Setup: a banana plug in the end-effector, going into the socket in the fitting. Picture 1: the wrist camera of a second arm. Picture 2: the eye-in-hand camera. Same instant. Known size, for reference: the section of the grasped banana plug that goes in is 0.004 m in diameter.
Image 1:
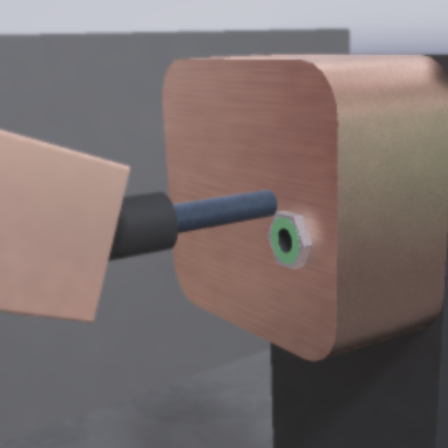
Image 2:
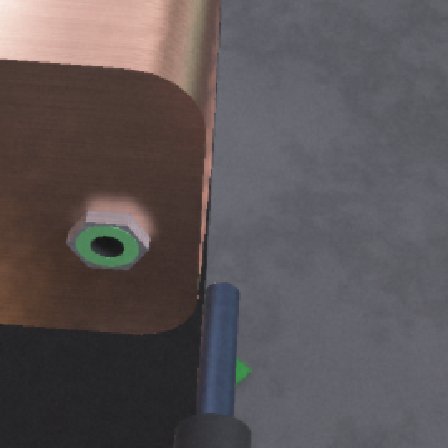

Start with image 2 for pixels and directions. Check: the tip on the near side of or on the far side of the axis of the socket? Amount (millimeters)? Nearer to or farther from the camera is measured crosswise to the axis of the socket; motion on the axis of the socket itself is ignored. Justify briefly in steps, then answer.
Image 2: tip at (222, 289), socket at (107, 246)
Image 1: tip at (272, 202), socket at (284, 240)
Let g be the gap along the axis, d the offset away from image 2's camera, and s the offset to the right in image 2
s ≈ 14.6 mm
In image 2 it looks 2.6 mm out along the axis: 0.79 g + 0.61 d - 0.04 s = 2.6
In image 1 it looks -5.8 mm across the axis (down is positive): 0.93 d + 0.36 s = -5.8
Solving: g = 13.2 mm, d = -11.9 mm
Answer: 11.9 mm to the near side
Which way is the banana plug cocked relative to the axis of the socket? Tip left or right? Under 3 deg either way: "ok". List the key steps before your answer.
Tip at (222, 289)
10 mm back along its center line: (217, 365)
If it were straight, that would be at (216, 365)
The difference has a component of 1.4 px right
At about 9.28 px/mm, that's 1.4 / 9.28 = 0.2 mm
Its tail end leans asin(0.2 / 10) = 1° that way, so its tip points left
Answer: ok
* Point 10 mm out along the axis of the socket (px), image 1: (236, 250)
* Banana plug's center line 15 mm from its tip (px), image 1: (183, 217)
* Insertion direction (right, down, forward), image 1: [0.82, -0.22, 0.53]
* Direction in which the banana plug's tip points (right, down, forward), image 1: [0.81, -0.23, 0.54]
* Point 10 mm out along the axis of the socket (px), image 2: (95, 310)
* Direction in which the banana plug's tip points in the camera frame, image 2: [0.03, -0.65, 0.75]
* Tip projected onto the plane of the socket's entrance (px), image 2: (229, 201)
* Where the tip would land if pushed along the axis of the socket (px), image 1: (342, 191)
